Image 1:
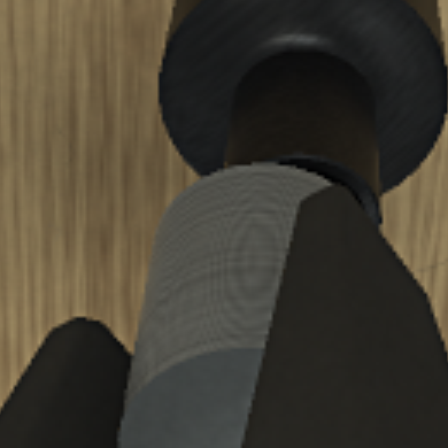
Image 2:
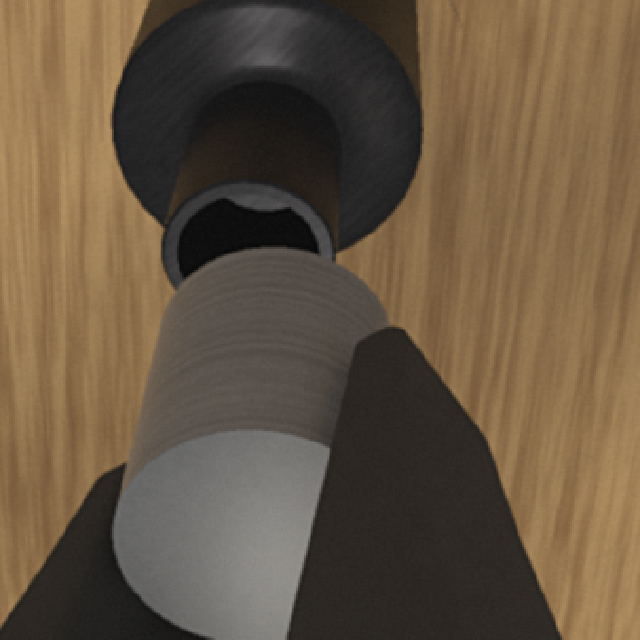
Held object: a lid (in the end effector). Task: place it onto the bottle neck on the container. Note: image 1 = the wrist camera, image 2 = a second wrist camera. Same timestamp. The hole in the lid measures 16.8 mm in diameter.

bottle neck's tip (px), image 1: (300, 224)
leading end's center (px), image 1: (264, 254)
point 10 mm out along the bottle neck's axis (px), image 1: (298, 294)
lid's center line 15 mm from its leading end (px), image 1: (256, 376)
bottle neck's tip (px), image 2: (248, 256)
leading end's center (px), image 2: (276, 345)
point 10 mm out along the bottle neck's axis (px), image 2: (238, 323)
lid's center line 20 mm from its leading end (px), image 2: (257, 514)
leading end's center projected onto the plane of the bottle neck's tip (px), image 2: (283, 287)
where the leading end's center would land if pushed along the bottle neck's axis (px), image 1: (268, 196)

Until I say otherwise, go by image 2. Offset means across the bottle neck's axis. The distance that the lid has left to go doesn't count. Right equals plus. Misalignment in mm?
3.3 mm

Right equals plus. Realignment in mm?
-3.3 mm

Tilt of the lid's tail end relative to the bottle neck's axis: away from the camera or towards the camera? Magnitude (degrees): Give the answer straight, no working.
0.0°

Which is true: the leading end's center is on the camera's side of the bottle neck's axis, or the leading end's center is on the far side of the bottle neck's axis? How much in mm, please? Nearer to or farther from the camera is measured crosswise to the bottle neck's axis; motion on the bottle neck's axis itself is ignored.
far side, 2.7 mm

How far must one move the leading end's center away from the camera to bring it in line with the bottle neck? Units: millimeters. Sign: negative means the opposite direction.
-2.7
